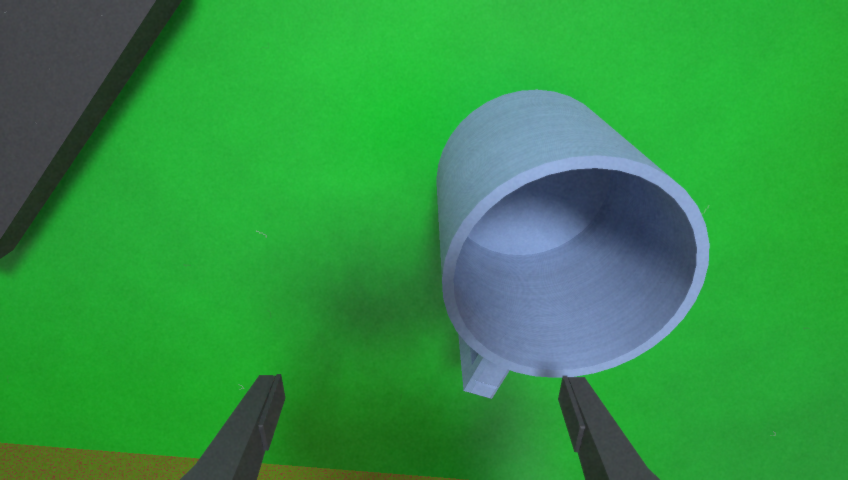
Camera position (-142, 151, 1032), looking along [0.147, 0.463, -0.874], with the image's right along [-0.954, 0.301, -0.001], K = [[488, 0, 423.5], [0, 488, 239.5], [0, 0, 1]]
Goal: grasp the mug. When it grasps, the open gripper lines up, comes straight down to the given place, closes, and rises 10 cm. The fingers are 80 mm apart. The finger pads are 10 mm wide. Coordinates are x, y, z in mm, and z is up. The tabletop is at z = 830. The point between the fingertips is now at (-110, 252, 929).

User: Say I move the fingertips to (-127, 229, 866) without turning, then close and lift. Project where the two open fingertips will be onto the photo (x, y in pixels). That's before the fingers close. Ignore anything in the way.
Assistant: (341, 206) and (553, 207)

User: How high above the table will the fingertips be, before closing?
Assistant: 36 mm

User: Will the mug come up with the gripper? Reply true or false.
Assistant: true

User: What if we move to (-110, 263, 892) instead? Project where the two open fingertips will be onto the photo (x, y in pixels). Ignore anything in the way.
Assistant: (322, 330) and (540, 332)

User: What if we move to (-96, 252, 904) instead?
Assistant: (266, 338) and (503, 340)

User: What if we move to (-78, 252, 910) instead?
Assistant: (212, 362) and (451, 363)

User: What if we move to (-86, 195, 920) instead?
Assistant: (114, 227) and (422, 229)

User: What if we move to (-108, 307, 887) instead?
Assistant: (364, 402) and (555, 403)

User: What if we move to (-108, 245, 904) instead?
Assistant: (291, 314) and (533, 316)
